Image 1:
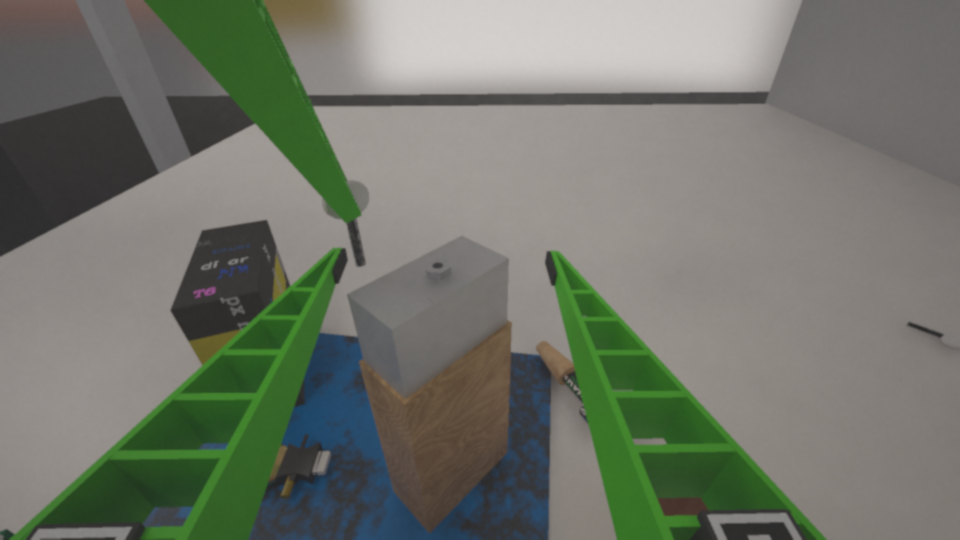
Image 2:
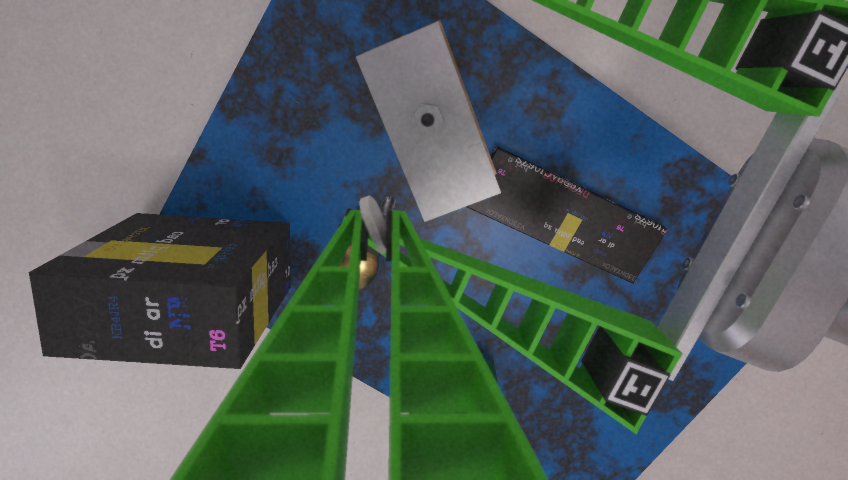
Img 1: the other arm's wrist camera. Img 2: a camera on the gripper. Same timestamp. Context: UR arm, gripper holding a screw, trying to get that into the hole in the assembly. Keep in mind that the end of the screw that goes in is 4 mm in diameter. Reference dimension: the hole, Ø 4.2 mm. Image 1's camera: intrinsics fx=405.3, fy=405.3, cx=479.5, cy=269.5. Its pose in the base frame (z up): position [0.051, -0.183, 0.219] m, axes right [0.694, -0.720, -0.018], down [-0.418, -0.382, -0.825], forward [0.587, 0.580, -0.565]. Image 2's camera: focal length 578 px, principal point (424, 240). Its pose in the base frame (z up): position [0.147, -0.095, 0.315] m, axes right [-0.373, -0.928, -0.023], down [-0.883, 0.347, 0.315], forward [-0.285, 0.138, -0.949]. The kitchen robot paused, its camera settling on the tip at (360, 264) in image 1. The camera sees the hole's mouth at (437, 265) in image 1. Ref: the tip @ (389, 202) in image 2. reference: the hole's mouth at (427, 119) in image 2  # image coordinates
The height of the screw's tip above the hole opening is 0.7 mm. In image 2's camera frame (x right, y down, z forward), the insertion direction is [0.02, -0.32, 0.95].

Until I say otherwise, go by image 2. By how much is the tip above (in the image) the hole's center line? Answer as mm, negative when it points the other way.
-26
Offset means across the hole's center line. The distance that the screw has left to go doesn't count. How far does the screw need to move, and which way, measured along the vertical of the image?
26 mm toward the top
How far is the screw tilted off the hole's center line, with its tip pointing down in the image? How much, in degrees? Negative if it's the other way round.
0
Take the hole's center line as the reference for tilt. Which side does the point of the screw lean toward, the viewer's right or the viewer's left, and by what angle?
The viewer's right, 4°
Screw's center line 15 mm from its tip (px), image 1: (352, 227)
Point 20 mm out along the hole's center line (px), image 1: (433, 216)
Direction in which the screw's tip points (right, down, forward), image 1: [0.04, 0.86, 0.51]
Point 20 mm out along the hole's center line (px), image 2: (426, 128)
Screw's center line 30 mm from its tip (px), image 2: (373, 229)
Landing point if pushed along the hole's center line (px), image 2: (390, 201)
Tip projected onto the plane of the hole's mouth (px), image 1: (361, 266)
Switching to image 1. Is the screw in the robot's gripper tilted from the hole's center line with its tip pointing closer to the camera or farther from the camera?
Closer
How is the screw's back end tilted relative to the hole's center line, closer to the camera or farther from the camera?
Farther
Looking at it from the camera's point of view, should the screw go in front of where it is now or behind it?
front
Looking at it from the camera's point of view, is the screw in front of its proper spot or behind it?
behind
